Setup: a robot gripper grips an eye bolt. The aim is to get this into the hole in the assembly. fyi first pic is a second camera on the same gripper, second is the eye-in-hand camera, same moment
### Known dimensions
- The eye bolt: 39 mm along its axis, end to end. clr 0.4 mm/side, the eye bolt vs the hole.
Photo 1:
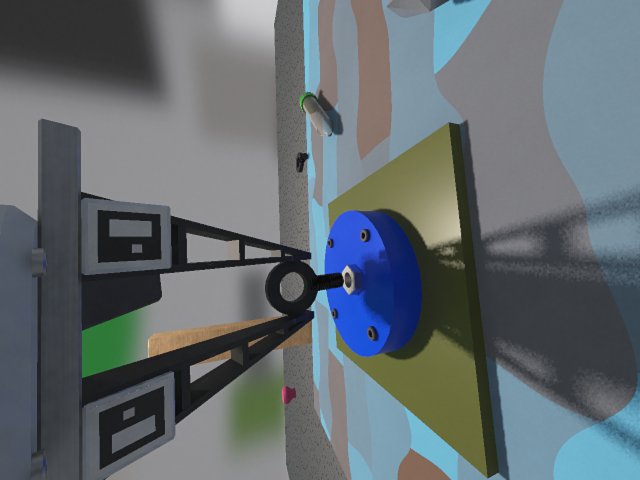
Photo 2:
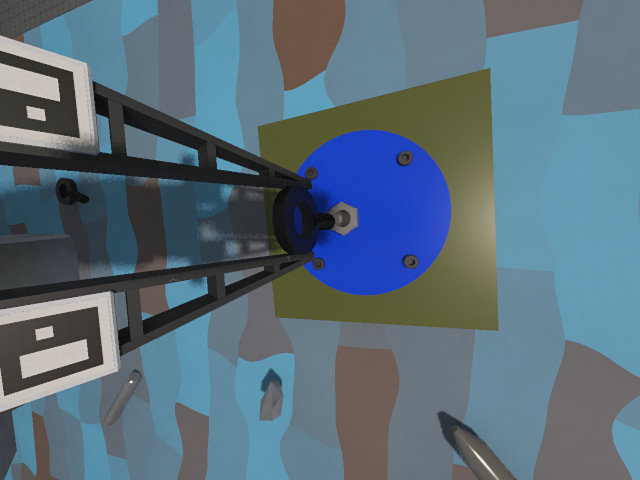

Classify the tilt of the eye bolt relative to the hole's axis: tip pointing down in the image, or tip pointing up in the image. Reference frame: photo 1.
up
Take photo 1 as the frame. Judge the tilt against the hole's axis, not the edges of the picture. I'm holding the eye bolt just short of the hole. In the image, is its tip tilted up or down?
Up
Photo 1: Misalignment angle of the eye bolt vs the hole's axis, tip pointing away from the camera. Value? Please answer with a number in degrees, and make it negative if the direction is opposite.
7
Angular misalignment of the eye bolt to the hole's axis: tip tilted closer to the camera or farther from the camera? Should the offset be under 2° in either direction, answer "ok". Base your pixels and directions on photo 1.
farther
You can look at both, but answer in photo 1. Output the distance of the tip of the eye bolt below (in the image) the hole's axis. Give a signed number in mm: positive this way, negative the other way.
-1
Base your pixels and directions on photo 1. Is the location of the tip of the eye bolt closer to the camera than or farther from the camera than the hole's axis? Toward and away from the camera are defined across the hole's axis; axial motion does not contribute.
closer
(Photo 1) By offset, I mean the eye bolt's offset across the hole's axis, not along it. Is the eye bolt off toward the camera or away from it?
toward
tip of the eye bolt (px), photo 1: [340, 279]
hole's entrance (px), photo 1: [347, 280]
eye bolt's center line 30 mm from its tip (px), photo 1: [285, 287]
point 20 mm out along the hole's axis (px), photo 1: [313, 283]
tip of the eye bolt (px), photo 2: [327, 221]
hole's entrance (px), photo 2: [342, 218]
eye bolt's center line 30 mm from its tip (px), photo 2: [293, 220]
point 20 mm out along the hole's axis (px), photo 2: [331, 218]
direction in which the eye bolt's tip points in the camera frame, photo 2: [0.44, -0.06, 0.90]
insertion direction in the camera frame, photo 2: [0.31, -0.08, 0.95]
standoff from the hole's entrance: 7 mm
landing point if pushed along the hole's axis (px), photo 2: [331, 221]
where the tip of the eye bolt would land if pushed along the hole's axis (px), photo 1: [352, 278]
